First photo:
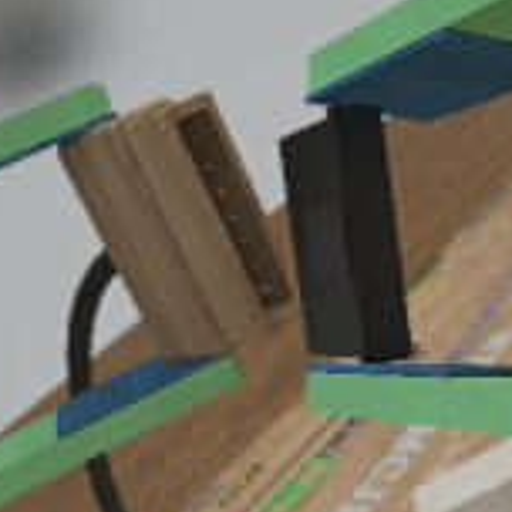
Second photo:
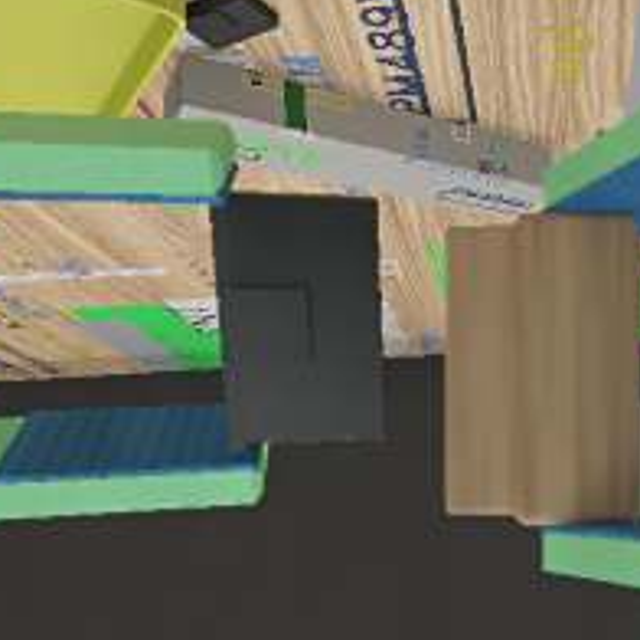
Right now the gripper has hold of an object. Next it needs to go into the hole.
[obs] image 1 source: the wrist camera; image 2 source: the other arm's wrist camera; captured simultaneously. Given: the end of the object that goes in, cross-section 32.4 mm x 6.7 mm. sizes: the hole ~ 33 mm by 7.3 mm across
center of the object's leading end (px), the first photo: (312, 245)
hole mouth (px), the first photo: (238, 214)
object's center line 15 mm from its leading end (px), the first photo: (356, 238)
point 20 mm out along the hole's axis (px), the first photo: (332, 186)
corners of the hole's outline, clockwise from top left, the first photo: (174, 121), (206, 106), (295, 299), (268, 319)
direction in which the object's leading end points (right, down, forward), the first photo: [-0.46, -0.03, 0.89]
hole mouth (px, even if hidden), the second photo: (456, 374)
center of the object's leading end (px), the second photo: (379, 319)
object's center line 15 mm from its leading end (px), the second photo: (263, 319)
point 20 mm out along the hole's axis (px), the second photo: (313, 375)
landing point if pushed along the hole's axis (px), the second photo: (458, 318)
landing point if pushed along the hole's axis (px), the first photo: (263, 257)
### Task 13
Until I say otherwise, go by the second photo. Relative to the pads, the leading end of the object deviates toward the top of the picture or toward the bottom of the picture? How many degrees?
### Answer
2° down
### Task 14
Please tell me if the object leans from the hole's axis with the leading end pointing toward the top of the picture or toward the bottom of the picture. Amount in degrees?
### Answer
0°
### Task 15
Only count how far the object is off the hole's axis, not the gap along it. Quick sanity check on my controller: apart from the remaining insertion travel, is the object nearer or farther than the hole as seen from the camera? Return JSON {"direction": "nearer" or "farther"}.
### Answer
{"direction": "farther"}
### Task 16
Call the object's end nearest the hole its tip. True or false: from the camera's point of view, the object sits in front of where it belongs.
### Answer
False
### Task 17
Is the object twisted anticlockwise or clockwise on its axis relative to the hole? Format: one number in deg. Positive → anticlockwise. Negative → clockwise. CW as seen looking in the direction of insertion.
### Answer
-20
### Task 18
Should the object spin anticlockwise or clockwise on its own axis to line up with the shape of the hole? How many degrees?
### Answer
20° anticlockwise
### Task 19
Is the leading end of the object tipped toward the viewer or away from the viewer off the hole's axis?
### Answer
away
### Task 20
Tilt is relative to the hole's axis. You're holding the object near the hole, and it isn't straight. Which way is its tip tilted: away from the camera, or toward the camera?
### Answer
away
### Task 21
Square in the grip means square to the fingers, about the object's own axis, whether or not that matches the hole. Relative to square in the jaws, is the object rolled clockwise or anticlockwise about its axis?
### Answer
anticlockwise
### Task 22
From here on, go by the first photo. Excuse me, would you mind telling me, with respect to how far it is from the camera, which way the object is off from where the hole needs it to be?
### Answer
Too far from the camera
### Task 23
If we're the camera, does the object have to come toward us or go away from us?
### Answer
toward us
